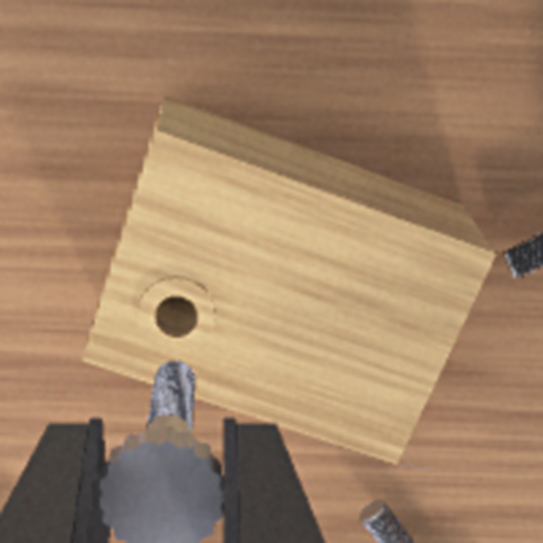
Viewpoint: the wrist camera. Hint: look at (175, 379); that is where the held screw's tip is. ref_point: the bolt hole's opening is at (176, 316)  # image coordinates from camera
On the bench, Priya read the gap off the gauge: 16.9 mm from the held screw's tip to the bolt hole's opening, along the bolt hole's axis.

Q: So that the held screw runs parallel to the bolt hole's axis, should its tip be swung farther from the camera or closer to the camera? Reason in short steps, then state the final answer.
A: If it were straight, the held screw would be seen about 22° from end-on
It's seen about 20° from end-on
Its rear end leans 22 - 20 = 2° closer to the camera, so its tip points farther from the camera
Answer: Closer
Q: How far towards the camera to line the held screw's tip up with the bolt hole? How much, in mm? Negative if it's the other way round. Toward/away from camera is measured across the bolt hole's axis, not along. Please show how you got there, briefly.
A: Tip at (175, 379), bolt hole at (176, 316)
Gap along the axis ≈ 16.9 mm
Pushed straight in, it lands at (178, 338)
Its miss has a component of 20.9 px farther from the camera
Scale that way ≈ 6.16 px/mm
Offset = 20.9 / 6.16 = 3.4 mm
Answer: +3.4
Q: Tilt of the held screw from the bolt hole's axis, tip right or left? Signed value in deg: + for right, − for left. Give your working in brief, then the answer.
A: Tip at (175, 379)
30 mm back along its center line: (165, 462)
If it were straight, that would be at (166, 472)
The difference has a component of 2.0 px left
At about 8.28 px/mm, that's 2.0 / 8.28 = 0.2 mm
Its rear end leans asin(0.2 / 30) = 0° that way
Answer: 0
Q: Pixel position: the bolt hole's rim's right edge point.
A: (198, 319)
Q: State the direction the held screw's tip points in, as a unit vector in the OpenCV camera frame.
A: [0.00, -0.44, 0.90]
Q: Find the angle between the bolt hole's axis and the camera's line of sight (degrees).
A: 19
